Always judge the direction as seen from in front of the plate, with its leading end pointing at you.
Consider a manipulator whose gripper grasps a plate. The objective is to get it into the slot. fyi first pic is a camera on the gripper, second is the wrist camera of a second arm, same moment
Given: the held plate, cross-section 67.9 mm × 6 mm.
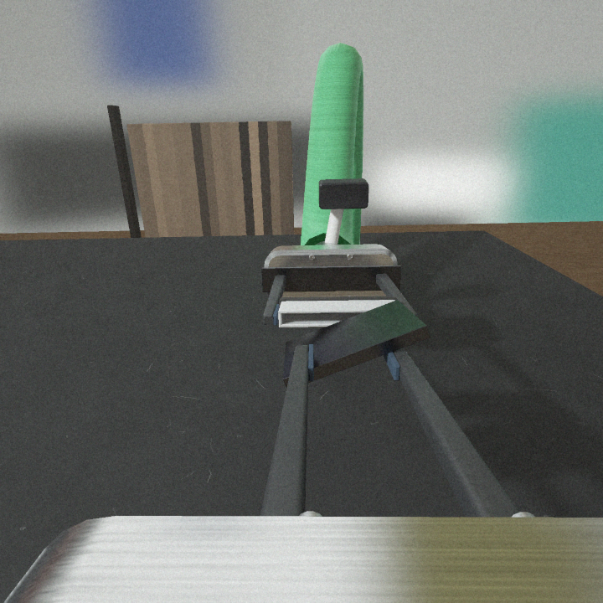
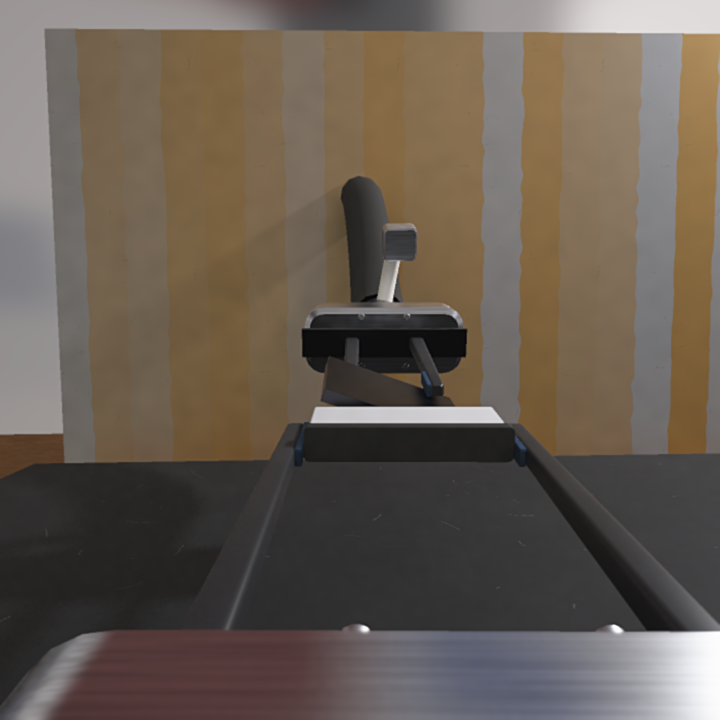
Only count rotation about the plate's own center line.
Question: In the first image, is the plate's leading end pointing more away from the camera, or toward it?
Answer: away

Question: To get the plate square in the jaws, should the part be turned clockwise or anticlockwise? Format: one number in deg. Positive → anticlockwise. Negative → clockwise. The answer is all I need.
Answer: 20
